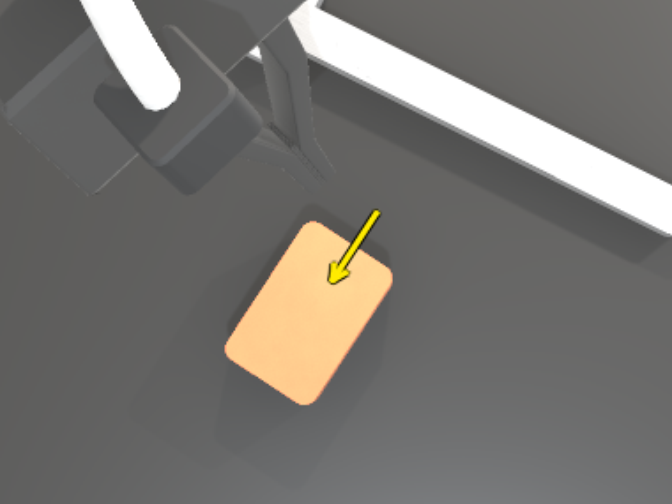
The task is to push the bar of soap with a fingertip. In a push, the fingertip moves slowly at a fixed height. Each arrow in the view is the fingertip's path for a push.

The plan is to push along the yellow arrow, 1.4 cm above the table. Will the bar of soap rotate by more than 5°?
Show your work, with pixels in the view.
The push goes from (376, 212) to (332, 280).
In the view, it goes mostly down.
The center of mass is at (310, 313).
The push's line passes through the center of mass.
Pushing down, through the center of mass, slides it with almost no turn.
Answer: No.
